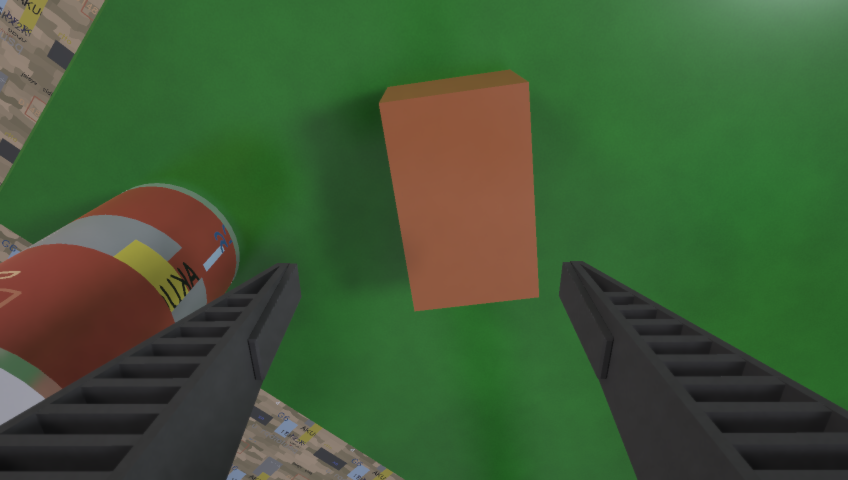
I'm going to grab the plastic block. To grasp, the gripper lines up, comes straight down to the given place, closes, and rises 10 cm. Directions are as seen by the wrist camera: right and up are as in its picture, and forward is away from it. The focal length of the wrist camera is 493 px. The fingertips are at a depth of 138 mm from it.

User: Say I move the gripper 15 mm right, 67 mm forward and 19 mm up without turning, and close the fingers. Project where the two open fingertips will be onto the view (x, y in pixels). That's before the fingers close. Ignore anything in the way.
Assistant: (376, 220) and (551, 219)

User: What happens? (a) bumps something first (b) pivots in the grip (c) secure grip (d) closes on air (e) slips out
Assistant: c

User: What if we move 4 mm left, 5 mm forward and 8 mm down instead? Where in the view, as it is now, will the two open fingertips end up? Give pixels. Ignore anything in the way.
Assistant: (291, 304) and (542, 303)

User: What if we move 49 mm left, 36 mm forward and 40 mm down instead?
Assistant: (186, 384) and (391, 384)
